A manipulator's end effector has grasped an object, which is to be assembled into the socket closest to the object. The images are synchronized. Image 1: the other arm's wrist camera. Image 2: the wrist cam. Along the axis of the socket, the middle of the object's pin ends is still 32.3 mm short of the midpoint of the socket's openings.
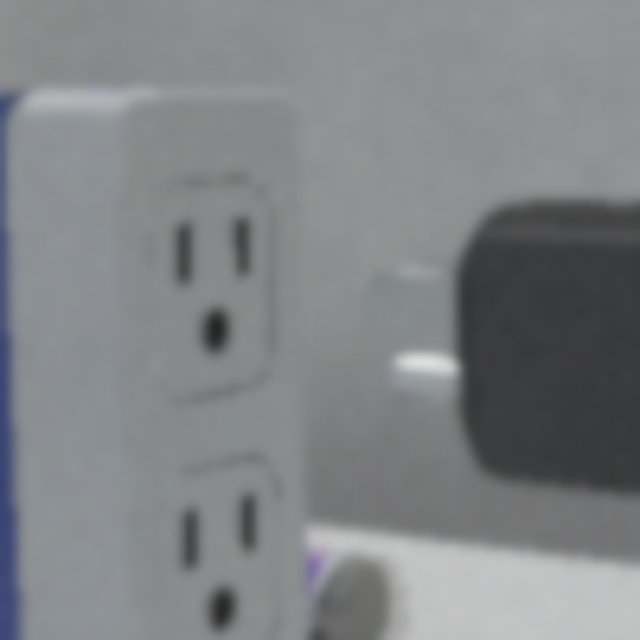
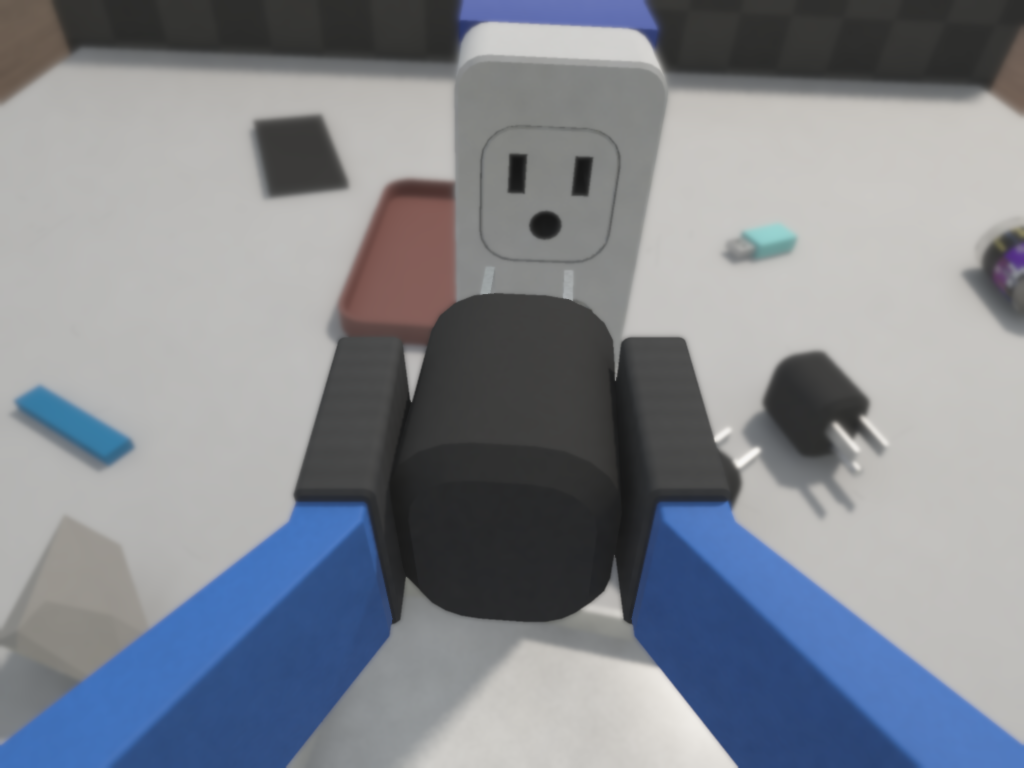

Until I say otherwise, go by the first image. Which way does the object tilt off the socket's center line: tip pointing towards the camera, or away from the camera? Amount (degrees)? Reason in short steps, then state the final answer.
Tip at [396, 330]
10 mm back along its center line: [461, 334]
If it were straight, that would be at [464, 334]
The difference has a component of 3.5 px towards the camera
At about 4.34 px/mm, that's 3.5 / 4.34 = 0.8 mm
Its rear end leans asin(0.8 / 10) = 5° that way, so its tip points away from the camera
Final answer: 5° away
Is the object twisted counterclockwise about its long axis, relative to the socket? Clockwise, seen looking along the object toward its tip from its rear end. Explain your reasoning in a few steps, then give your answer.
Across its tip, its midline runs from [393, 265] to [400, 395]
Matched to the socket, that would run from [395, 264] to [398, 395]
So it's rolled about 3° counterclockwise
Final answer: yes
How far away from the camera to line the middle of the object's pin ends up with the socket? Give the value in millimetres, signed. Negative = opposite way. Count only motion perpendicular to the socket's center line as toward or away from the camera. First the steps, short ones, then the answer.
The first image: tip at [396, 330], socket at [214, 287]
The second image: tip at [528, 309], socket at [547, 199]
Let g be the gap along the axis, d the offset away from the first image's camera, and s the offset downward in the first image
s ≈ 4.1 mm
In the first image it looks 22.9 mm out along the axis: 0.78 g + 0.62 d - 0.01 s = 22.9
In the second image it looks -4.6 mm across the axis (right is positive): 0.96 d - 0.28 s = -4.6
Solving: g = 32.3 mm, d = -3.6 mm
Final answer: 3.6
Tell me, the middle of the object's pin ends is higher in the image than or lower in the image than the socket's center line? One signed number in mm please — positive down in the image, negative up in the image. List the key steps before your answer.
Tip at [396, 330], socket at [214, 287]
Gap along the axis ≈ 32.3 mm
Pushed straight in, it lands at [195, 317]
Its miss has a component of 30.5 px down in the image
Scale that way ≈ 7.45 px/mm
Offset = 30.5 / 7.45 = 4.1 mm
Final answer: 4.1
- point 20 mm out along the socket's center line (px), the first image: [335, 294]
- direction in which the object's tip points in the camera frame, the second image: [0.08, -0.66, 0.75]
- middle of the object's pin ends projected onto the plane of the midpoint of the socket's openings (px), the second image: [525, 214]
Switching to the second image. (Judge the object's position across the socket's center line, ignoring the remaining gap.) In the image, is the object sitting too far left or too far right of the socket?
Left
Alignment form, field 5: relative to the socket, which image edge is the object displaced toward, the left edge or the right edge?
Left edge
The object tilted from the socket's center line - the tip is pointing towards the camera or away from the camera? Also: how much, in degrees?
1° away
